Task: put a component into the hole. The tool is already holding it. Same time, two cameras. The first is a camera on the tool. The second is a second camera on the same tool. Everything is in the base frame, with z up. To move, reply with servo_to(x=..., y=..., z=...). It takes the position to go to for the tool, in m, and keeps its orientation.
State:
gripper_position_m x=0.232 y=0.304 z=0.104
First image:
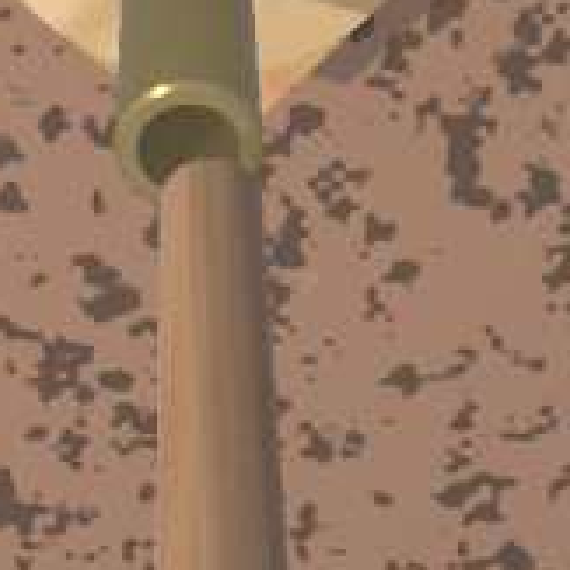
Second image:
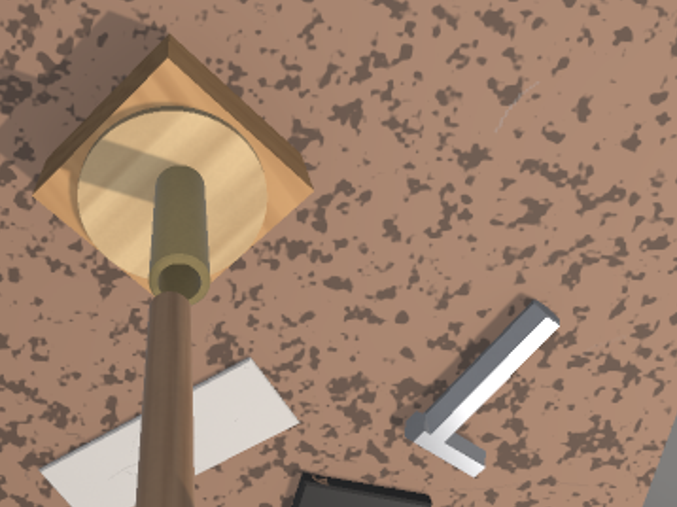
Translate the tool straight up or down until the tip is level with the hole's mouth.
servo_to(x=0.232, y=0.304, z=0.098)
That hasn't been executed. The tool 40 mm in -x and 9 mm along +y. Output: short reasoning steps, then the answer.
Now at x=0.232 y=0.304 z=0.104
Move by x=-0.040 y=0.009 z=0.000
x: 0.232 - 0.040 = 0.192
y: 0.304 + 0.009 = 0.313
z: 0.104 + 0.000 = 0.104
=> servo_to(x=0.192, y=0.313, z=0.104)
